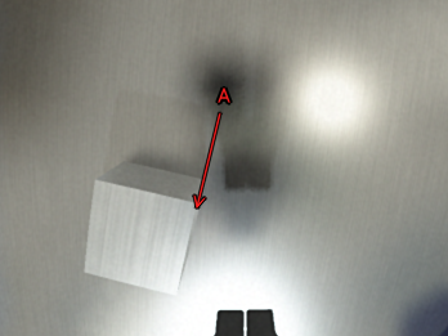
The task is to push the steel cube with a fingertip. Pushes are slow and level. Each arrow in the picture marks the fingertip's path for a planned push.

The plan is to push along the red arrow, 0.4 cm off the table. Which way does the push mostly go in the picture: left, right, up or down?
down

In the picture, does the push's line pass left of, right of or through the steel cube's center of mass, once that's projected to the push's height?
Right of it

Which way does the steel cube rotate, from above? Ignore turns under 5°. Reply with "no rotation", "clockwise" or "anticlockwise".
clockwise
